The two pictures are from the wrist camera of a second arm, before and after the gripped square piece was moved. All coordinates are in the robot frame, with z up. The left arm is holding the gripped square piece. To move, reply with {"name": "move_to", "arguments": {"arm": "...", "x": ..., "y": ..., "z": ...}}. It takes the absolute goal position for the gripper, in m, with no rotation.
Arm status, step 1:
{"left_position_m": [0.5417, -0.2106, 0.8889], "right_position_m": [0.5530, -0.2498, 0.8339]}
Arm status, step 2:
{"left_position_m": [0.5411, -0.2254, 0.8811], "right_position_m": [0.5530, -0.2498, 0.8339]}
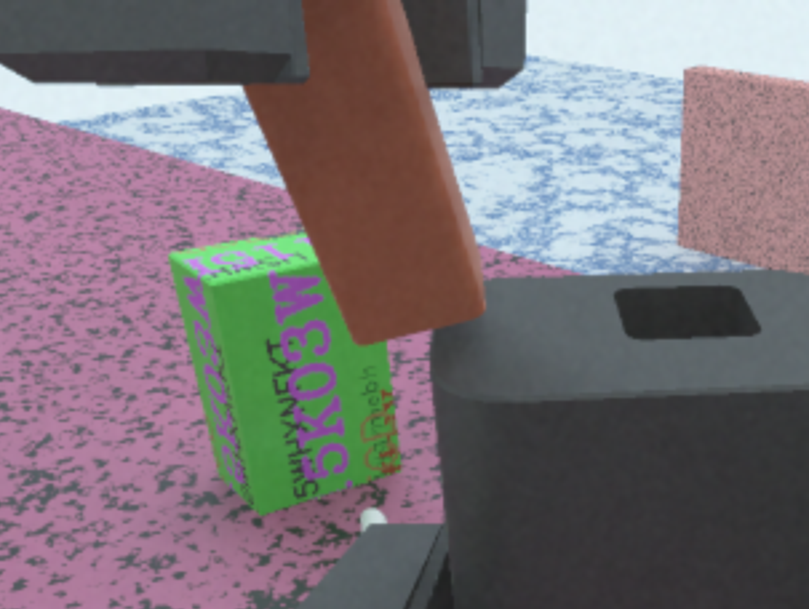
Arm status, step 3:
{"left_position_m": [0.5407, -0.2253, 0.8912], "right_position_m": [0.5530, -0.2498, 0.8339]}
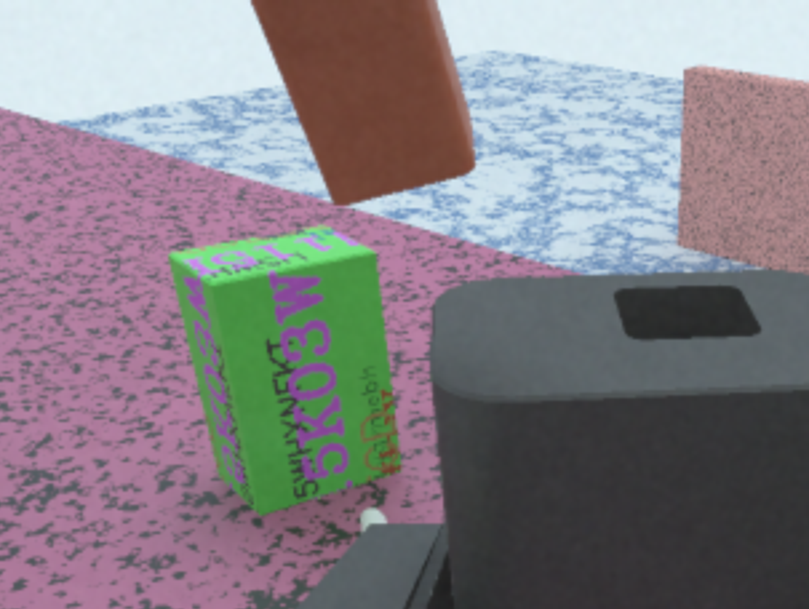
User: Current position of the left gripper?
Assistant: [0.5407, -0.2253, 0.8912]
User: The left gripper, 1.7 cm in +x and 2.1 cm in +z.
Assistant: {"name": "move_to", "arguments": {"arm": "left", "x": 0.5577, "y": -0.2253, "z": 0.9122}}
